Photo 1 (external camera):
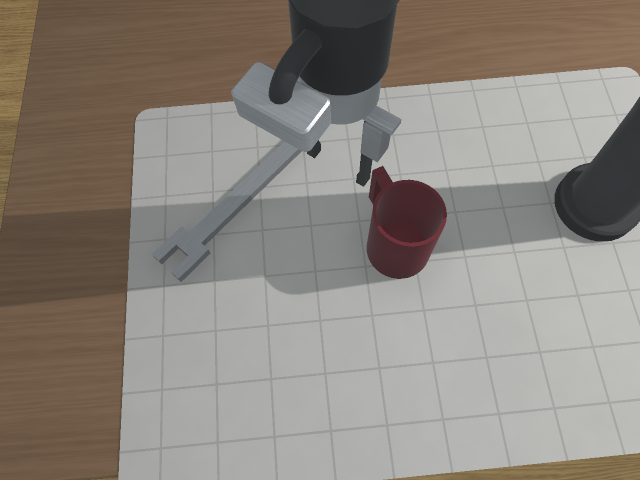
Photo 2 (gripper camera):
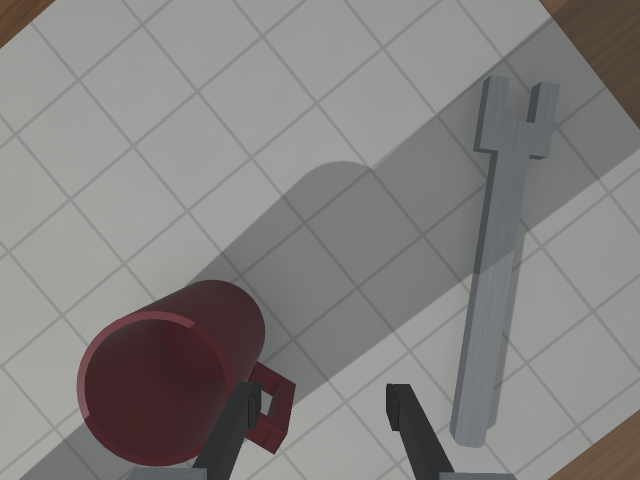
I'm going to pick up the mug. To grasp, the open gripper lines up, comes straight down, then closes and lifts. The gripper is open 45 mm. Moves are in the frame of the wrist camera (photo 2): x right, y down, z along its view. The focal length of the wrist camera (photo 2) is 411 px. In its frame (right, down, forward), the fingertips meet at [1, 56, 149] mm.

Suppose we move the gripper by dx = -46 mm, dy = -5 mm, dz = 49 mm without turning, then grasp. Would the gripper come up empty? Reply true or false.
false

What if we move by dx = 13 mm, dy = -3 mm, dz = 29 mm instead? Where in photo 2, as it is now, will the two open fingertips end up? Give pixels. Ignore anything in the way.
[300, 363] and [404, 365]

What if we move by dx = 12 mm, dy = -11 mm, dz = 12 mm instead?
[297, 354] and [412, 356]
